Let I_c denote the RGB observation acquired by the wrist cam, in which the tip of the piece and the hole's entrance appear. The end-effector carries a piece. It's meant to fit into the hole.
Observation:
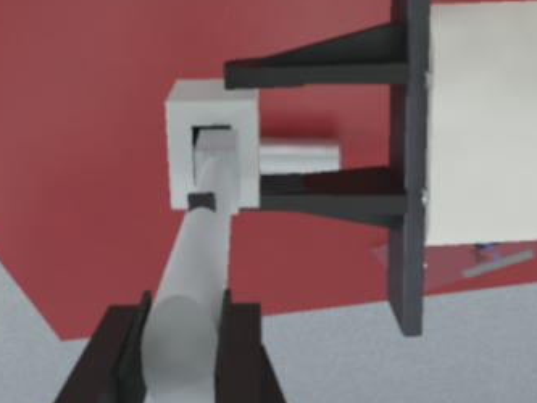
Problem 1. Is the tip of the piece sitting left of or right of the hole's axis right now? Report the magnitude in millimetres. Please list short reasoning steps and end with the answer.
Tip at (221, 158), hole at (212, 155)
Gap along the axis ≈ 1.1 mm
Pushed straight in, it lands at (221, 156)
Its miss has a component of 8.6 px right
Scale that way ≈ 3.79 px/mm
Offset = 8.6 / 3.79 = 2.3 mm
Answer: Right, 2.3 mm
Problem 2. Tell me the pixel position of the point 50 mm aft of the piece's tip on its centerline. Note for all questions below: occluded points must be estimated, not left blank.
(203, 247)
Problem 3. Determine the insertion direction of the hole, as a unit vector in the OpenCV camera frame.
[0.01, -0.22, 0.98]
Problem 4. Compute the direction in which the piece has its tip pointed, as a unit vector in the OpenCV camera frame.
[0.02, -0.22, 0.98]
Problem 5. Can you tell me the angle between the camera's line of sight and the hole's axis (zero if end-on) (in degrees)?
21 degrees
